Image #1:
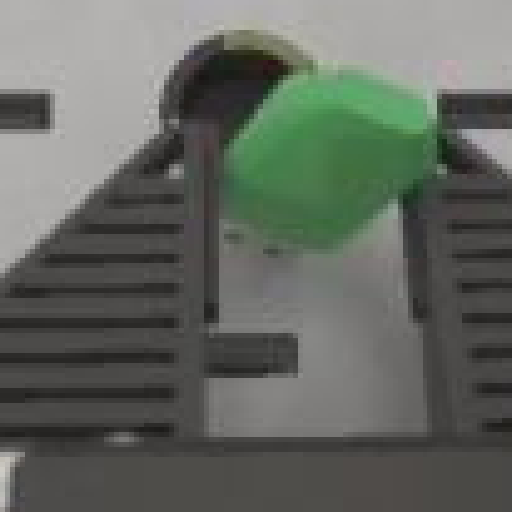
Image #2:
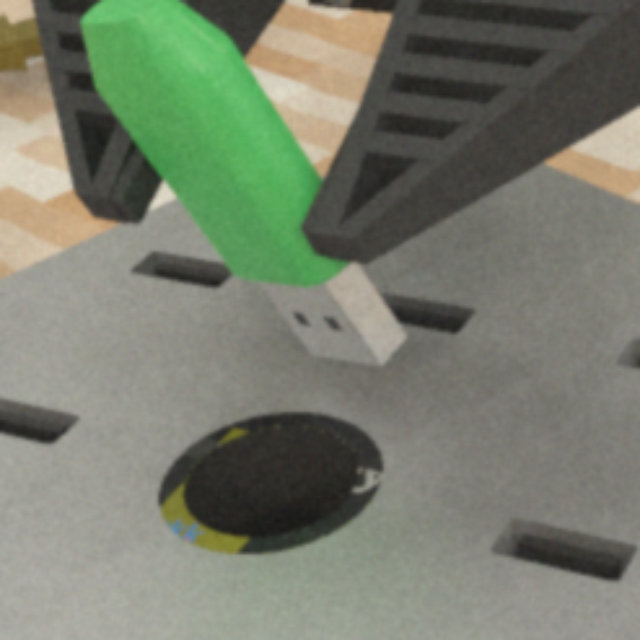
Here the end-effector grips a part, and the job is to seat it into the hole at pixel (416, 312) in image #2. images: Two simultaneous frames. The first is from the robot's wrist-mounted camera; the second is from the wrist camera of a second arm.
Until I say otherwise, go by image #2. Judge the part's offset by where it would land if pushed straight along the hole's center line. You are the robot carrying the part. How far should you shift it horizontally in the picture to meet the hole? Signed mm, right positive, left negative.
+6.7 mm
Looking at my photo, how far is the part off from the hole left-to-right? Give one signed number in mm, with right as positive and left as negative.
-6.7 mm
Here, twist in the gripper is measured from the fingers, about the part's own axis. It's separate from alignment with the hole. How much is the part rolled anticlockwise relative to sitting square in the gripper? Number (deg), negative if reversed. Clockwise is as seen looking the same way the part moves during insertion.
-14
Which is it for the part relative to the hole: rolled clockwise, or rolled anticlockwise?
Clockwise
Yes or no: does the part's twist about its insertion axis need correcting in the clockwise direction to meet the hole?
No
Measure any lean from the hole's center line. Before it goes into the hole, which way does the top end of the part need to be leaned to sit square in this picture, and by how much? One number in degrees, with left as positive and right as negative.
-22°
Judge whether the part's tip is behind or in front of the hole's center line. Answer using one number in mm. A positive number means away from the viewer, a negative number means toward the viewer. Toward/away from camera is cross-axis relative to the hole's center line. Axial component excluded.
-11.3
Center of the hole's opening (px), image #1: (246, 355)
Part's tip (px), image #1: (241, 244)
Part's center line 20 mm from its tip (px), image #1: (301, 182)
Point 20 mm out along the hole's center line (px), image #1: (248, 337)
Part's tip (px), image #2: (359, 346)
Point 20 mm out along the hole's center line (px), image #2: (393, 149)
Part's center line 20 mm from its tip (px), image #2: (253, 196)
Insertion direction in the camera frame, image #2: [0.07, 0.77, 0.63]
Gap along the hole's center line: 4.0 mm
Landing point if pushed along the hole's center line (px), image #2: (364, 378)
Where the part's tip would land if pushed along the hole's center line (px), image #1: (241, 249)
